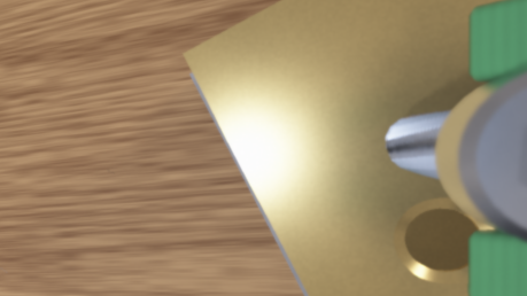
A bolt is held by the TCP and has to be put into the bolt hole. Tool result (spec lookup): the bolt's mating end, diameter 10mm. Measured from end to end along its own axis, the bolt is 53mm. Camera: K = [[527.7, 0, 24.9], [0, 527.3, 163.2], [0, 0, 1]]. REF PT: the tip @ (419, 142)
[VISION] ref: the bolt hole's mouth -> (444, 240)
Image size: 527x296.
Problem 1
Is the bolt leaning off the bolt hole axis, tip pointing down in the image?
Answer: no
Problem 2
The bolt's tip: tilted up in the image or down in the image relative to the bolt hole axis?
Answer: up
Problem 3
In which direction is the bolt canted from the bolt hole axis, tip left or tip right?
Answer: right
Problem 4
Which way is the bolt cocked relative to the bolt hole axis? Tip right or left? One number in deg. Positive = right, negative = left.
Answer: 3
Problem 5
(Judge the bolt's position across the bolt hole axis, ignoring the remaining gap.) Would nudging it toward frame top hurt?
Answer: Yes
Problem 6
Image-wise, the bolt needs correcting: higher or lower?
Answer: Lower
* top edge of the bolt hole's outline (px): (445, 209)
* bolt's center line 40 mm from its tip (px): (516, 151)
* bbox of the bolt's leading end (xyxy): [385, 114, 454, 170]
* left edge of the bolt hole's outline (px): (406, 239)
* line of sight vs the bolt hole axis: 17 degrees
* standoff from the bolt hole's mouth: 9 mm
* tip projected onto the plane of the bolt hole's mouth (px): (404, 144)
